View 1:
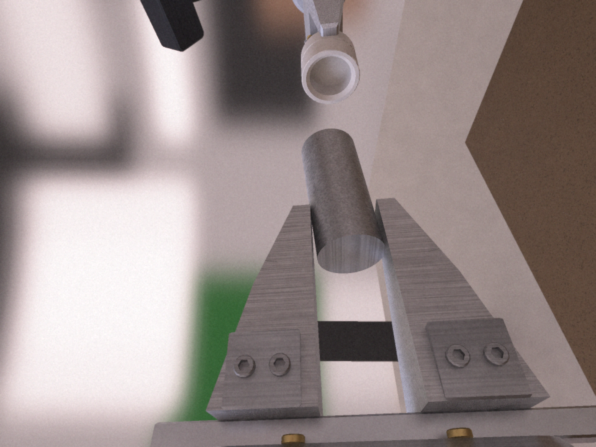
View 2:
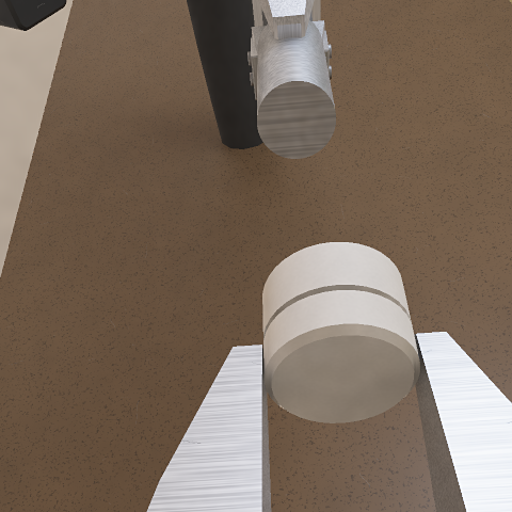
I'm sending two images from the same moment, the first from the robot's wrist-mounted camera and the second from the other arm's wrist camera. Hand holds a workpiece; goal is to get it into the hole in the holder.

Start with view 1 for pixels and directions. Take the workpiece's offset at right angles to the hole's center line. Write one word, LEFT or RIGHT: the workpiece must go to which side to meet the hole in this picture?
RIGHT
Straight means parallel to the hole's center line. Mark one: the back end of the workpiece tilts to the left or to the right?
right
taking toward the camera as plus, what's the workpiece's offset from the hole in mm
+4.9 mm
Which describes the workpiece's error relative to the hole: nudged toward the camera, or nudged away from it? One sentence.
It's nudged toward the camera.
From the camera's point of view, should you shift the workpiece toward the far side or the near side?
The far side
